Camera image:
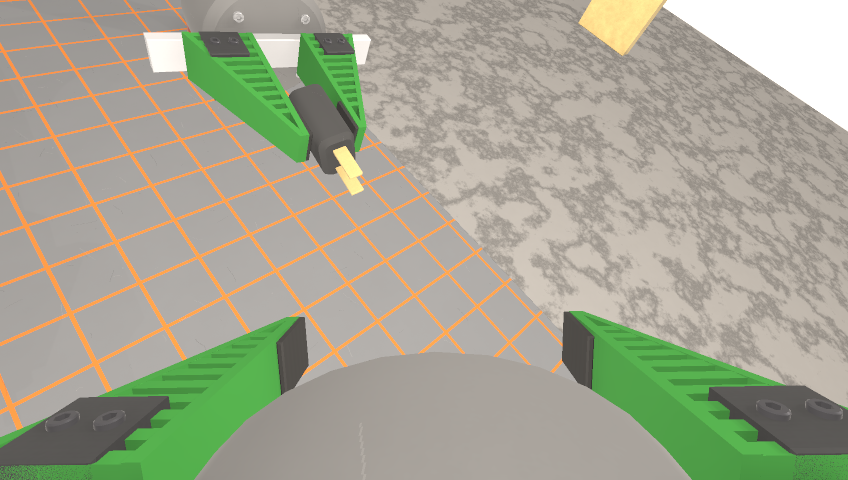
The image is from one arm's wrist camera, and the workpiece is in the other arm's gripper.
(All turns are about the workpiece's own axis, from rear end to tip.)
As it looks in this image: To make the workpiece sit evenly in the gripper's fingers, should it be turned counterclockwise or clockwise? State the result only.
Clockwise
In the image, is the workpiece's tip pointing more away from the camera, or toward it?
Toward
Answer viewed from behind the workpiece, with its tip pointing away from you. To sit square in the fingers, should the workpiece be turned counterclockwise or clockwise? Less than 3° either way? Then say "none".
Counterclockwise
